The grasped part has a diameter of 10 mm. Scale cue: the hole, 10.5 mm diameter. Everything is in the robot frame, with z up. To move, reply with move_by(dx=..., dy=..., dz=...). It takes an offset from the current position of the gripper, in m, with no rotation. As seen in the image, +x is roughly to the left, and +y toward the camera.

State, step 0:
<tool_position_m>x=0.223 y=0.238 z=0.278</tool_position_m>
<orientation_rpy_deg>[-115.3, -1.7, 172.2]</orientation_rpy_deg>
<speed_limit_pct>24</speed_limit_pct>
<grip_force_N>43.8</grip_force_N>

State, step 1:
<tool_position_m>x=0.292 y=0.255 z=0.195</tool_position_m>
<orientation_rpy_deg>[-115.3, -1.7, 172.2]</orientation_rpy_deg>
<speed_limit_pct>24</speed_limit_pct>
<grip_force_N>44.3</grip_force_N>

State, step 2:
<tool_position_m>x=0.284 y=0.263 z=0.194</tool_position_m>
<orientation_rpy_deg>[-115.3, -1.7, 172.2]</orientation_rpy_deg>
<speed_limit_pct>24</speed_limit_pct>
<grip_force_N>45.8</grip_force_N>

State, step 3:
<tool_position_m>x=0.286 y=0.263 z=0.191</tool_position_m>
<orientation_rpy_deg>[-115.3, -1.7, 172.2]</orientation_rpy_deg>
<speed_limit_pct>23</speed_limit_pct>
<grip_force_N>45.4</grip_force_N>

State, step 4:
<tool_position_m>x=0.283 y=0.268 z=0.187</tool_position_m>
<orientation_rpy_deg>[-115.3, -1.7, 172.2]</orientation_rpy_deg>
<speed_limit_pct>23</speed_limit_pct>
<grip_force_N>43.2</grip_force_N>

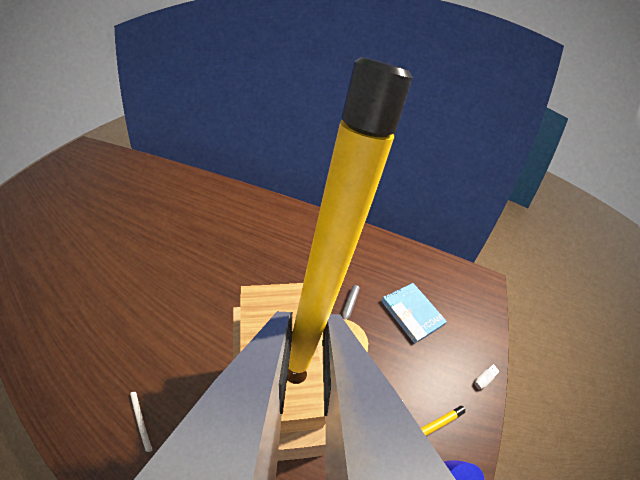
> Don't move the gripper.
move_by(dx=0.000, dy=0.000, dz=0.000)
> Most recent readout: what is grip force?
43.2 N
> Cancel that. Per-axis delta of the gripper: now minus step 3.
x=-0.003 y=0.005 z=-0.004
